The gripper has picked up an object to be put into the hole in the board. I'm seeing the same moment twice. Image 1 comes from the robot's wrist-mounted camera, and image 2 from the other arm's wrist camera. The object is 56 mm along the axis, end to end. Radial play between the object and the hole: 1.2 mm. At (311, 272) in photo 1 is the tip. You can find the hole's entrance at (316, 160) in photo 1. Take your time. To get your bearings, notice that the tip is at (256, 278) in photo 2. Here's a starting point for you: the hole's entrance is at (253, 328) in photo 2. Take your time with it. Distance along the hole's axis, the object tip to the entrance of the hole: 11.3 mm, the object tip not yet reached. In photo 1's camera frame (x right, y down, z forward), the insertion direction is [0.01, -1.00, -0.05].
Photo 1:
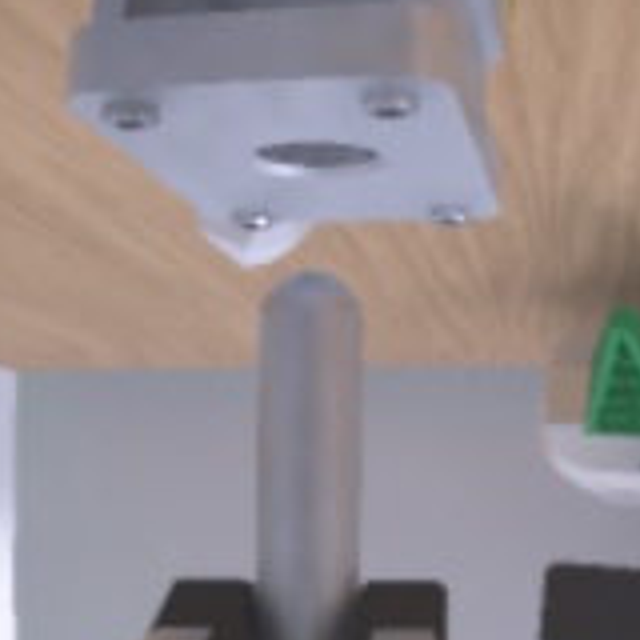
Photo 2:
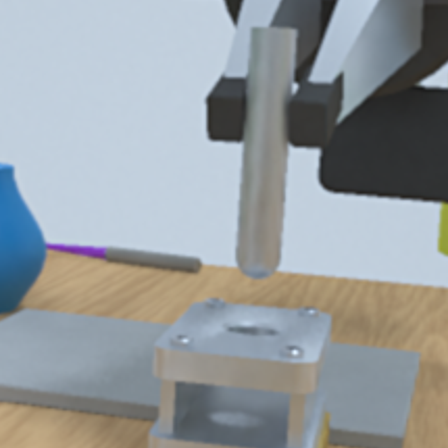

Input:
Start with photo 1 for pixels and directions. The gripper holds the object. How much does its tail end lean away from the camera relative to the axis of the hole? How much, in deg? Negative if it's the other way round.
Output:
0.0
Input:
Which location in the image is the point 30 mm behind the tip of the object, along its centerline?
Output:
(307, 580)
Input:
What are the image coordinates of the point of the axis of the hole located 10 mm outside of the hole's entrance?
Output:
(313, 259)
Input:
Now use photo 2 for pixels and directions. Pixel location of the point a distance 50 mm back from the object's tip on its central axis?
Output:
(271, 54)
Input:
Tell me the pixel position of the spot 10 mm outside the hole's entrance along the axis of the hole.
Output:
(256, 284)
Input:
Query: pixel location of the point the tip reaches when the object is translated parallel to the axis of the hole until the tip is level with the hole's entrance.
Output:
(253, 328)
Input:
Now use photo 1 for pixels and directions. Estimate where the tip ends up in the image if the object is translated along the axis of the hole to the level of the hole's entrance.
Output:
(315, 160)
